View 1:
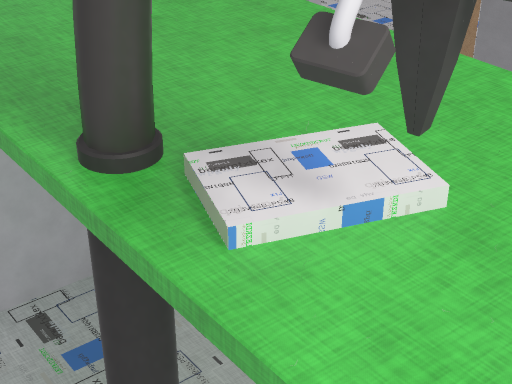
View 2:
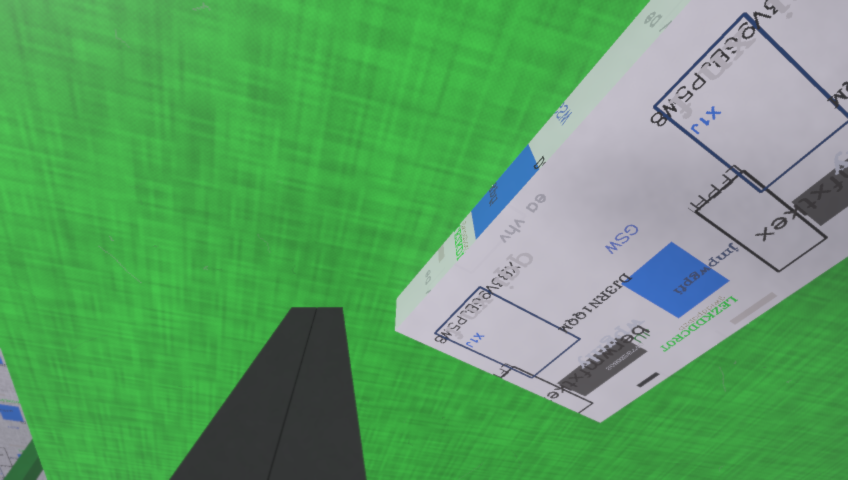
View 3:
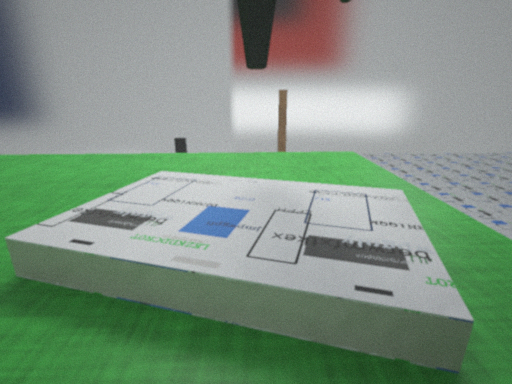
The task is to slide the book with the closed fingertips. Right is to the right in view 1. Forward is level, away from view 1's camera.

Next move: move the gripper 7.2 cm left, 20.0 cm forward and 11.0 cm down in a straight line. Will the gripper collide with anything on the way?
Yes
